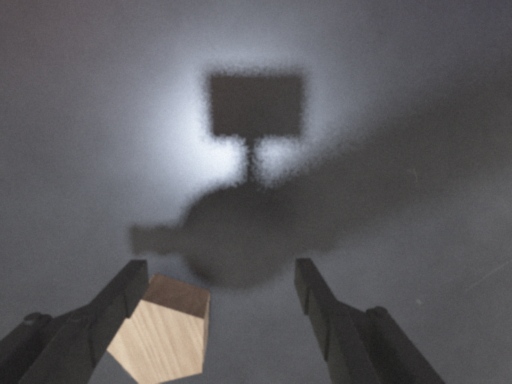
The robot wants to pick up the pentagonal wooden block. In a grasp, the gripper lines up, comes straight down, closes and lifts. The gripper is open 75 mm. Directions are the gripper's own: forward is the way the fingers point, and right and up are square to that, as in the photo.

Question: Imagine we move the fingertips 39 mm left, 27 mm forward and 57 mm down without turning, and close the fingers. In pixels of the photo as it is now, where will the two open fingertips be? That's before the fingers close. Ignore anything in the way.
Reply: [108, 330] and [224, 327]

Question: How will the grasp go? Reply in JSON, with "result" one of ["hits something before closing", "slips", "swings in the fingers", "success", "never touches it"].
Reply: {"result": "success"}
